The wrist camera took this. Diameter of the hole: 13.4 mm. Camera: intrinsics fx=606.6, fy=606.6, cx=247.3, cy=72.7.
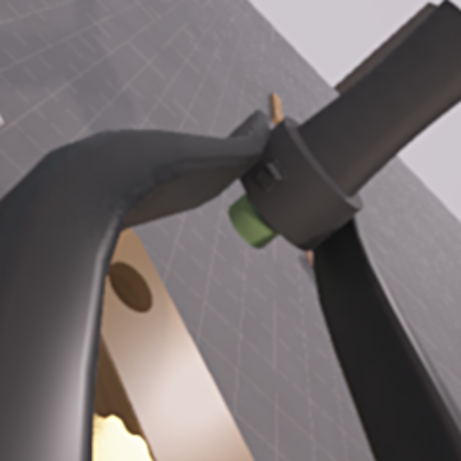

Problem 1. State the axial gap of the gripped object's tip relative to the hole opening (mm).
28 mm

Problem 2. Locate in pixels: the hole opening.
[130, 286]

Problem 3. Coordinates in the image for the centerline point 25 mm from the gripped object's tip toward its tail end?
[329, 156]

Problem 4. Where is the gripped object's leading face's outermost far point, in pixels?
[251, 221]

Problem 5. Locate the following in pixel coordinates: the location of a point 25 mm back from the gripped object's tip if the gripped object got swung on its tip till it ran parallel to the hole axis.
[328, 155]

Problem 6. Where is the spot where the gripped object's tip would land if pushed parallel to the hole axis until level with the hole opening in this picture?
[157, 304]

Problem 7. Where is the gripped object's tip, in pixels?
[245, 227]

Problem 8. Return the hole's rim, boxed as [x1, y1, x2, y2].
[108, 261, 152, 313]

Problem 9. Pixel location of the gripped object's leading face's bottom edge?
[261, 247]

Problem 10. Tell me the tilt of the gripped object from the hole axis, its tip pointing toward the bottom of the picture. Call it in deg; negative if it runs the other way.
-1

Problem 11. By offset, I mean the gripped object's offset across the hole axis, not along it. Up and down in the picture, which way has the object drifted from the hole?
Down

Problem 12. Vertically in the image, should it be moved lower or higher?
Higher

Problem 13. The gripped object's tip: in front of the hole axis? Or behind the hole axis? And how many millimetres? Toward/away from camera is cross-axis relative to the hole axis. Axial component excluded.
Behind, 4 mm

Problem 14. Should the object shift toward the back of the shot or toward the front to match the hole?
Toward the front
